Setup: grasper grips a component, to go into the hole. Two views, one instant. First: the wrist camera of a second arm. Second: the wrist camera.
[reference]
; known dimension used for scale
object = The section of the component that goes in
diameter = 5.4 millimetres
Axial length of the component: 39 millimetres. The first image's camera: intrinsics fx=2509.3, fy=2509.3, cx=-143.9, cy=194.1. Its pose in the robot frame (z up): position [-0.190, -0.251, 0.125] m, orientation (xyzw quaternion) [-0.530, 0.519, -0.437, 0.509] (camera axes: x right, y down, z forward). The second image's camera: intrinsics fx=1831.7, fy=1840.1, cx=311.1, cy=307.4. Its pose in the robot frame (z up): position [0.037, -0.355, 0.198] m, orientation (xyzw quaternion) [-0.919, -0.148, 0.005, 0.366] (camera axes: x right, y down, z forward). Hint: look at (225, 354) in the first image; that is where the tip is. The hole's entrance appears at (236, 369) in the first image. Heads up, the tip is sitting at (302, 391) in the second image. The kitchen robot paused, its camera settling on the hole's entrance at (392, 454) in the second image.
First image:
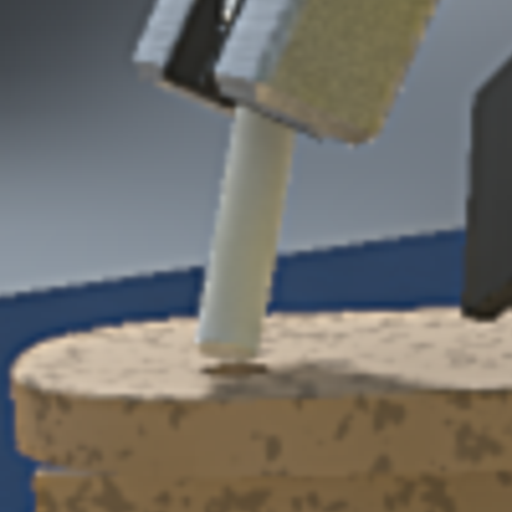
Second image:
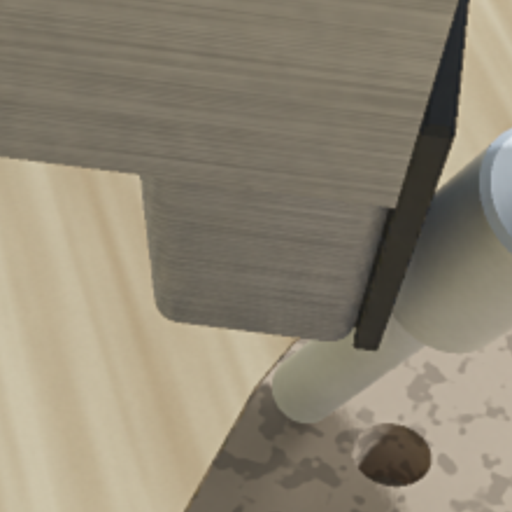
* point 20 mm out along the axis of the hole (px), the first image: (225, 143)
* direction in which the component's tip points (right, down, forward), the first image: [-0.21, 0.94, -0.28]
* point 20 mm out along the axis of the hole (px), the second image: (429, 279)
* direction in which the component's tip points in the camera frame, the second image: [-0.40, 0.33, 0.85]
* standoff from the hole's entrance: 2.8 mm
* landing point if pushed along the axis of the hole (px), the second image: (298, 414)
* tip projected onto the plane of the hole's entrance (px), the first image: (227, 387)
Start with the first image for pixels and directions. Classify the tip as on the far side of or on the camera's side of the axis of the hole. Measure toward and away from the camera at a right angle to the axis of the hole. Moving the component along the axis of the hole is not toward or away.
camera's side
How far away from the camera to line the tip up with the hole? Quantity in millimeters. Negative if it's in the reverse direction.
8.1
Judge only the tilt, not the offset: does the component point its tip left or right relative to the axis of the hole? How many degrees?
left, 12°
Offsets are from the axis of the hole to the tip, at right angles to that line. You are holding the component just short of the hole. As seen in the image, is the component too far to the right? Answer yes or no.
No
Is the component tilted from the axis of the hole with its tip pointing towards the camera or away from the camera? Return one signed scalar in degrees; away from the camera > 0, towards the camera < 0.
-24
